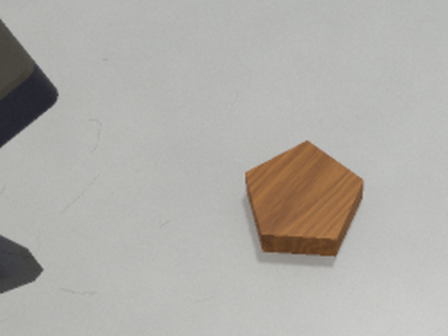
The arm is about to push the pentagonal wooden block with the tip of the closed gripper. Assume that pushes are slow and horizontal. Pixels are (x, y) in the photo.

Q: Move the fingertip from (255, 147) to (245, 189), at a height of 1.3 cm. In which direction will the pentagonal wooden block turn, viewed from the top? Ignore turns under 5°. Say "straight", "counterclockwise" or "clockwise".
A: counterclockwise
